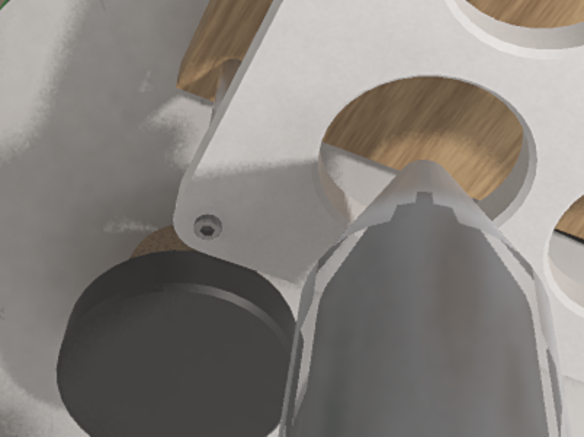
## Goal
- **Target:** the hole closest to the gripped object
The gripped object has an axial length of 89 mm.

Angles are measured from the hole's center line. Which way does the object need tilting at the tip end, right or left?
Left

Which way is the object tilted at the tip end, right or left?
Right

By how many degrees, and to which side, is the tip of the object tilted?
4° to the right

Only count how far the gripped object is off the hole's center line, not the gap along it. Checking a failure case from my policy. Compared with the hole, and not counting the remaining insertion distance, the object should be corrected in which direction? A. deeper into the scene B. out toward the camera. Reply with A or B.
A

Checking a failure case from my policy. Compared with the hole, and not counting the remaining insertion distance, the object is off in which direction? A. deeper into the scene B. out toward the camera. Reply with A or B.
B

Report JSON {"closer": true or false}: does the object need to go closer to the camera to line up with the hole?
{"closer": false}

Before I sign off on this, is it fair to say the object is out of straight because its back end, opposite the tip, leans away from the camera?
No

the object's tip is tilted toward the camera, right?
no

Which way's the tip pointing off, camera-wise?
Away from the camera.
